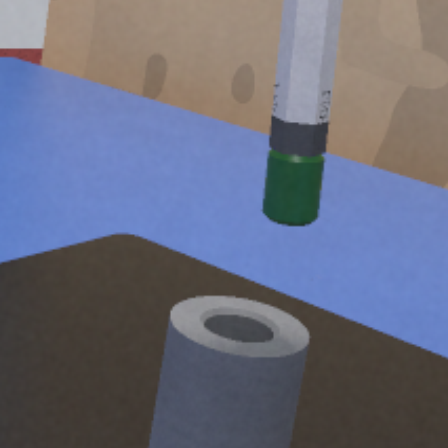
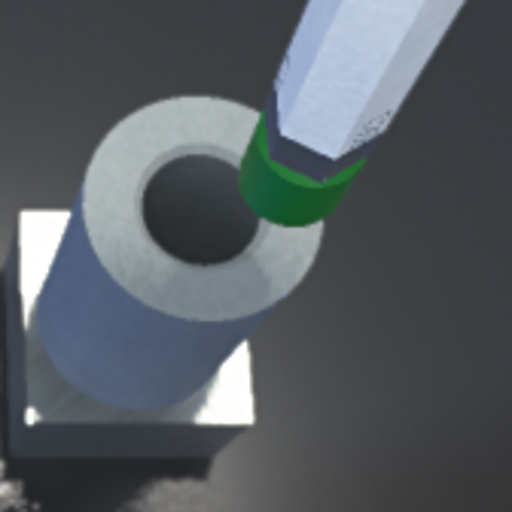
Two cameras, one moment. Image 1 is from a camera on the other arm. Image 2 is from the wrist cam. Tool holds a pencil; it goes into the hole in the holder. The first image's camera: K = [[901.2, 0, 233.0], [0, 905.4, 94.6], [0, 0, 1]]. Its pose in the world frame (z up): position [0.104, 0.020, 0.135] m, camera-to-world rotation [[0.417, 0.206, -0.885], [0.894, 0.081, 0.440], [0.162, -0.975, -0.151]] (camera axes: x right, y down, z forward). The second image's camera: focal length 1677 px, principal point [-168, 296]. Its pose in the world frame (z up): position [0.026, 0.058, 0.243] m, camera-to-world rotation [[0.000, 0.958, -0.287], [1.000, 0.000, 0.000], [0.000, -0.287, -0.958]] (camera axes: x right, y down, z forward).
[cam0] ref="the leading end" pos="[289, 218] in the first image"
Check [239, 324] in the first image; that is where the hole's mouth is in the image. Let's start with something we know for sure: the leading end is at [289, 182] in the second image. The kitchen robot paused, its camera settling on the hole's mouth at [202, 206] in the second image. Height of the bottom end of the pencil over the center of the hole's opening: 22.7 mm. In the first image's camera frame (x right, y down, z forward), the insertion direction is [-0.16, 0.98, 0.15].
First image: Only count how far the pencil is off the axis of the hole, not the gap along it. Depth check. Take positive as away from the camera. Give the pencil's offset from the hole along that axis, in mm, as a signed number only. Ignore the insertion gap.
-3.2
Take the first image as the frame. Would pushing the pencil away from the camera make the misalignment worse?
No
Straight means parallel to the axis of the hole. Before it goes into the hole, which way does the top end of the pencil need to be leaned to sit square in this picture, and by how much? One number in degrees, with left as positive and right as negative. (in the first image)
-4°
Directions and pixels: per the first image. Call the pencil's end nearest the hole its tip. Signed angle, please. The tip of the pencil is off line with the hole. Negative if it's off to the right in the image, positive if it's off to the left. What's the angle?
-4°
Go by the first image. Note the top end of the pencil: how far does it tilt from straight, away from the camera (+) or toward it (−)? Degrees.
-2°
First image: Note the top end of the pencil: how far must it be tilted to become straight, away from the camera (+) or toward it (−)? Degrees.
2°
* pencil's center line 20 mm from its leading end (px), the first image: [301, 109]
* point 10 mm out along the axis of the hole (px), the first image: [248, 274]
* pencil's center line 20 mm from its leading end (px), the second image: [332, 98]
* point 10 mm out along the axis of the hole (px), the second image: [222, 174]
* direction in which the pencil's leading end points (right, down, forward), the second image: [0.07, 0.30, 0.95]
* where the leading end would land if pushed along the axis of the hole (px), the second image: [235, 254]
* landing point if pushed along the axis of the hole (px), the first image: [268, 337]
